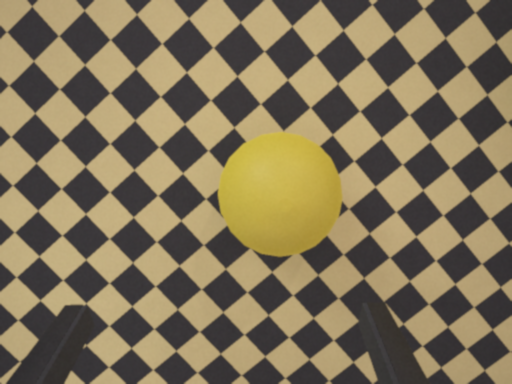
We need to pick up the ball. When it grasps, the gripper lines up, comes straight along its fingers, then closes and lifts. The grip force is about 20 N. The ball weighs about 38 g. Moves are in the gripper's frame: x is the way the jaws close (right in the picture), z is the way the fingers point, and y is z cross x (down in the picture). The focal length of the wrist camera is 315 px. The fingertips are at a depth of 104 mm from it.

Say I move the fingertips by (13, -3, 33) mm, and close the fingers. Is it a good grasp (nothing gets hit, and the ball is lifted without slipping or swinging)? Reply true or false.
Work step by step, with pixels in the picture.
Open fingertips: (157, 245) and (368, 244)
Their height above the table: 25 mm
Way in: clear.
The fingers overlap it by 12 mm from their tips.
They only catch its edge, so the first finger pushes it aside.
Answer: false
